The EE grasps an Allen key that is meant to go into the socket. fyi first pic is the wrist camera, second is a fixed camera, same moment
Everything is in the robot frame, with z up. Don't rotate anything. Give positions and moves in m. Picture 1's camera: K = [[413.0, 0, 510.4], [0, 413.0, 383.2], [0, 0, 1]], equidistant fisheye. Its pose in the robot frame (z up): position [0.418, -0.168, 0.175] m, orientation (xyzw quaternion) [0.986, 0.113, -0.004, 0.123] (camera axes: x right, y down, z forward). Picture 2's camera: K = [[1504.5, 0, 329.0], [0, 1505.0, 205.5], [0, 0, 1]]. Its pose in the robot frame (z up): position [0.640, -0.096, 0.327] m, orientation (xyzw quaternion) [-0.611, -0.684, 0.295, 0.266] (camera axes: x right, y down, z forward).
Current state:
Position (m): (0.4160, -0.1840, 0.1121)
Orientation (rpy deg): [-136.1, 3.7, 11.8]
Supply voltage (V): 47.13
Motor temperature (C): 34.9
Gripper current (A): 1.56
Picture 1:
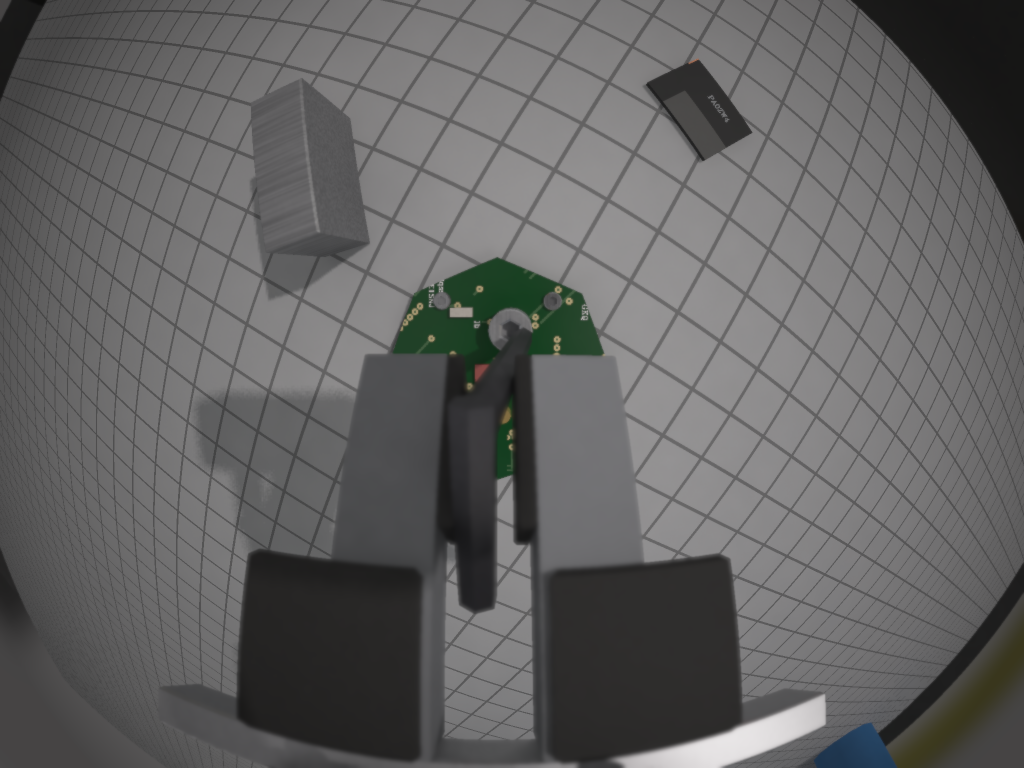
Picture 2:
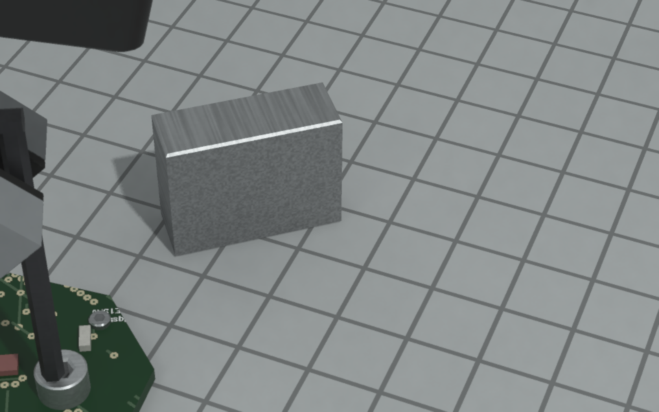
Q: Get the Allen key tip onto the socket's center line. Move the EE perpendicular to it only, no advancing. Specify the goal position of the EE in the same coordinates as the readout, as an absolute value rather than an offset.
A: (0.4121, -0.1836, 0.1121)
